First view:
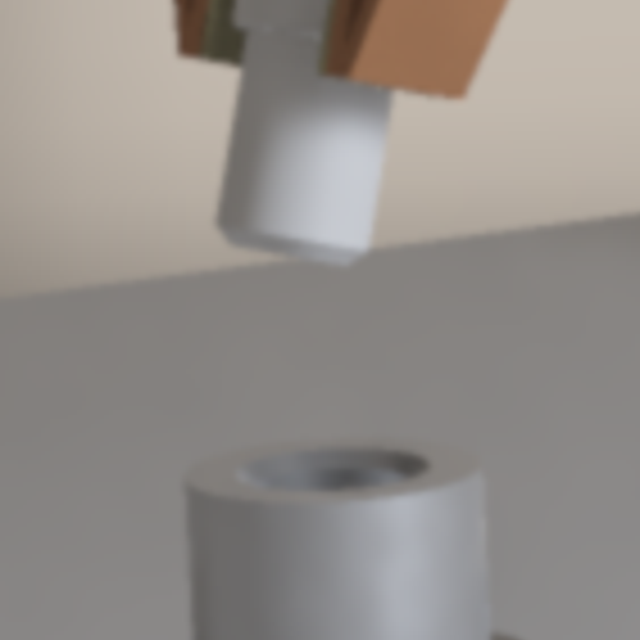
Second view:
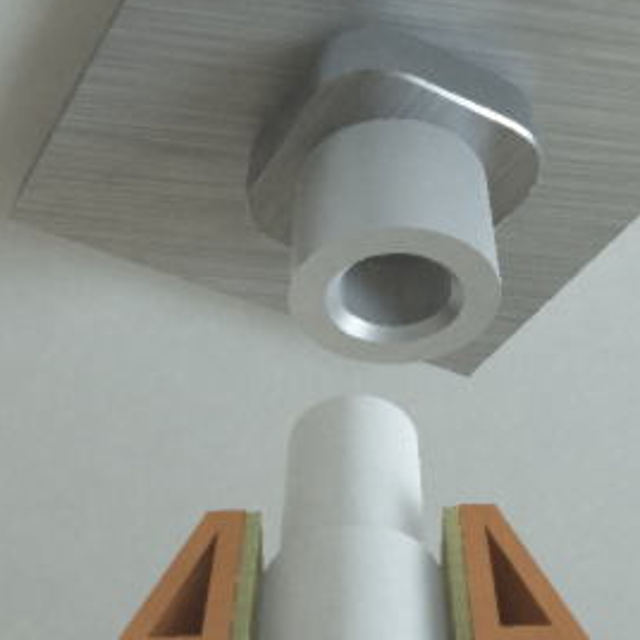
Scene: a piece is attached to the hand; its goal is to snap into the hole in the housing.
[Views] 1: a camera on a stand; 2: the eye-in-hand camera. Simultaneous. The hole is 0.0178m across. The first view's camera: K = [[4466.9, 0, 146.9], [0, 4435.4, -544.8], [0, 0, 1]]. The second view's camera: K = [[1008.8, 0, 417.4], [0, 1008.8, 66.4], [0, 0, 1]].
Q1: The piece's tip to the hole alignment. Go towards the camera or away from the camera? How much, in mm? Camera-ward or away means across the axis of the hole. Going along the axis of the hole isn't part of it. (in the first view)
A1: 5 mm towards

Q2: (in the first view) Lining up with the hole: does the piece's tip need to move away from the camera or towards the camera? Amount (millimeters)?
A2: 5 mm towards

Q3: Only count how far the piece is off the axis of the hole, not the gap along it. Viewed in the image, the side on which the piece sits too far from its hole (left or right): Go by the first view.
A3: Left

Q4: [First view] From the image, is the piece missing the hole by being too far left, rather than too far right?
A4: Yes

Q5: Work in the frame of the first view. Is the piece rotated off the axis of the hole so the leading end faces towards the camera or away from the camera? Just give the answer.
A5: towards

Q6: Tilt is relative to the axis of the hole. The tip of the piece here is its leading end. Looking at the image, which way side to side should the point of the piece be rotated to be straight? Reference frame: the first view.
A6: Right

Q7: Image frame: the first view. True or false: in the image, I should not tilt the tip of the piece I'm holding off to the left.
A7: True
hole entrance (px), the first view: [332, 469]
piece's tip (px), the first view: [288, 255]
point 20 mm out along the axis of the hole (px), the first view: [322, 287]
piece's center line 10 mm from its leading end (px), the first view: [303, 165]
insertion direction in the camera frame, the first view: [0.05, 1.00, -0.01]
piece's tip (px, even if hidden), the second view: [352, 434]
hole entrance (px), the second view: [395, 300]
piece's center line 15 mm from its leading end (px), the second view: [352, 524]
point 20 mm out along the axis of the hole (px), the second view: [398, 416]
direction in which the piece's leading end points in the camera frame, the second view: [-0.06, -0.39, 0.92]
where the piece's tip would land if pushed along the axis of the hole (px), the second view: [353, 299]
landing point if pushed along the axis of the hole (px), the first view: [299, 460]
